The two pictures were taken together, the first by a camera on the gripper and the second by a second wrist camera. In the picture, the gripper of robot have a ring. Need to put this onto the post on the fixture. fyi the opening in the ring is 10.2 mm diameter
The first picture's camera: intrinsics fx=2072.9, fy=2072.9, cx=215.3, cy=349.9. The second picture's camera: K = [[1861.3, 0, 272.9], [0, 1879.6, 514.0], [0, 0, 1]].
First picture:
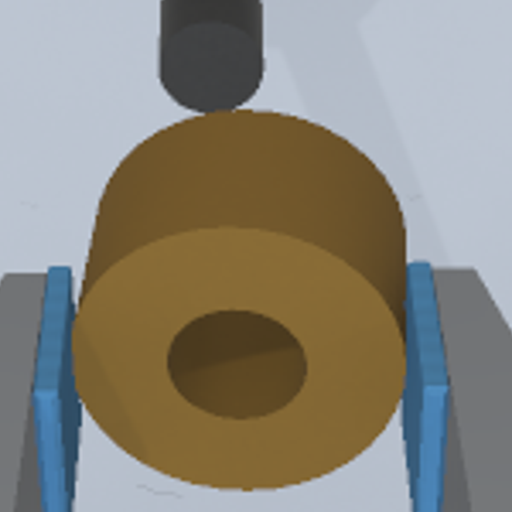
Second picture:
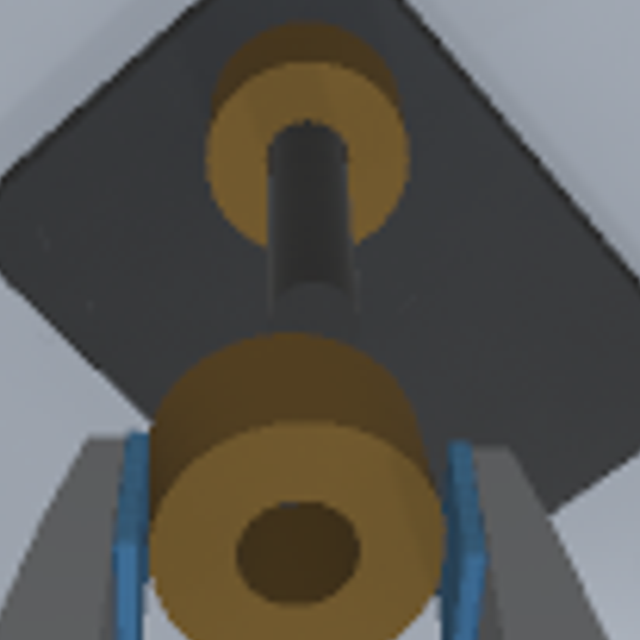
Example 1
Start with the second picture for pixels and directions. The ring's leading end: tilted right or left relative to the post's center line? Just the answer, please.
Left

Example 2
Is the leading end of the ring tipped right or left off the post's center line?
Left

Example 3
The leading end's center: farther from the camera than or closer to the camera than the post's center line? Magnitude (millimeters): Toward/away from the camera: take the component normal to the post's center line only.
0.2 mm closer

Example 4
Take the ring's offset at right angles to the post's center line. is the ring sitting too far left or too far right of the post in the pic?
too far left

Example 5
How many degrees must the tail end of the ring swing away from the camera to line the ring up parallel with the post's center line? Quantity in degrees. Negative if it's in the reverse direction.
0
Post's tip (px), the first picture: (211, 68)
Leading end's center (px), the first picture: (250, 240)
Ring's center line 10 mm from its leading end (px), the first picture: (242, 318)
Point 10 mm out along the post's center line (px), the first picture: (210, 129)
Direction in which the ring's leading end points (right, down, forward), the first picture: [0.08, -0.62, 0.78]
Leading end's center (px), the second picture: (283, 456)
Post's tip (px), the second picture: (314, 325)
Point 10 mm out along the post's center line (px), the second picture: (315, 371)
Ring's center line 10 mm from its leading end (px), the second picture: (292, 517)
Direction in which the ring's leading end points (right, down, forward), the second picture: [-0.07, -0.53, 0.85]
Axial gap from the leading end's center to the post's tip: 26.3 mm
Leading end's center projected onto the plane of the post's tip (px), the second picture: (282, 324)
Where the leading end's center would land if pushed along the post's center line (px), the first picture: (247, 67)
